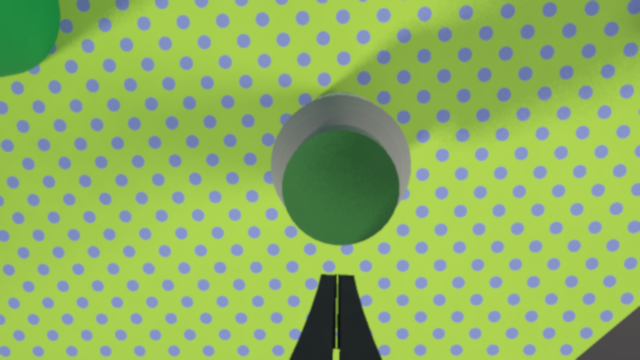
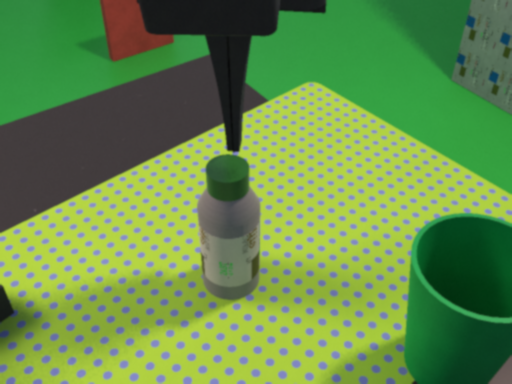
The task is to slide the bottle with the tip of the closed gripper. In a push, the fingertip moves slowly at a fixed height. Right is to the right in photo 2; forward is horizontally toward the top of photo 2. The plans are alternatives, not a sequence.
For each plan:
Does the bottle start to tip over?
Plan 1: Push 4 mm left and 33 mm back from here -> Yes.
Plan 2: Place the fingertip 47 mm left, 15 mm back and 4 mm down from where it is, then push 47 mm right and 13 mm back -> Yes.
